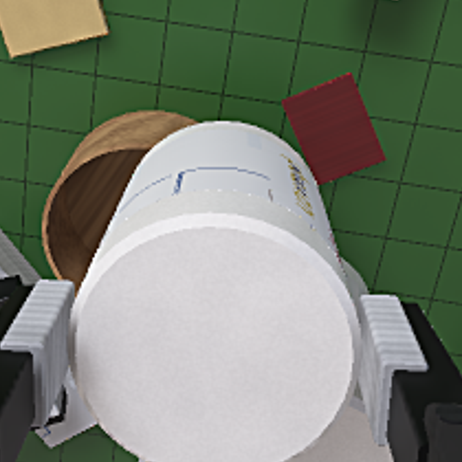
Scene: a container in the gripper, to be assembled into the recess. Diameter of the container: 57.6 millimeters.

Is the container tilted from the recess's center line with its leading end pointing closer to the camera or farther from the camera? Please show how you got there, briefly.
Leading end at (222, 215)
50 mm back along its center line: (217, 289)
If it were straight, that would be at (213, 310)
The difference has a component of 20.5 px closer to the camera
At about 3.72 px/mm, that's 20.5 / 3.72 = 5.5 mm
Its rear end leans asin(5.5 / 50) = 6° that way, so its leading end points farther from the camera
Answer: farther
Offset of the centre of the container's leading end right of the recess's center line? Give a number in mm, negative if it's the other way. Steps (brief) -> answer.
Leading end at (222, 215), recess at (143, 239)
Gap along the axis ≈ 6.4 mm
Pushed straight in, it lands at (223, 205)
Its miss has a component of 72.5 px right
Scale that way ≈ 3.29 px/mm
Offset = 72.5 / 3.29 = 22.0 mm
Answer: 22.0
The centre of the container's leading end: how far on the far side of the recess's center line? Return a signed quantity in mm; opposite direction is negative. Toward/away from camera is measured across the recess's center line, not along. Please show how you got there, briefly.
Leading end at (222, 215), recess at (143, 239)
Gap along the axis ≈ 6.4 mm
Pushed straight in, it lands at (223, 205)
Its miss has a component of 48.7 px closer to the camera
Scale that way ≈ 2.94 px/mm
Offset = 48.7 / 2.94 = 16.6 mm
Answer: -16.6
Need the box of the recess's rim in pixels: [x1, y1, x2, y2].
[47, 148, 240, 322]
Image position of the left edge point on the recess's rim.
(47, 220)
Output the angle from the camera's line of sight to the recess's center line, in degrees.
29
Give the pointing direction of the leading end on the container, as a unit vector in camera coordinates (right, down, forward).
[0.06, -0.26, 0.96]
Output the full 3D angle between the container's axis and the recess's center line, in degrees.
6
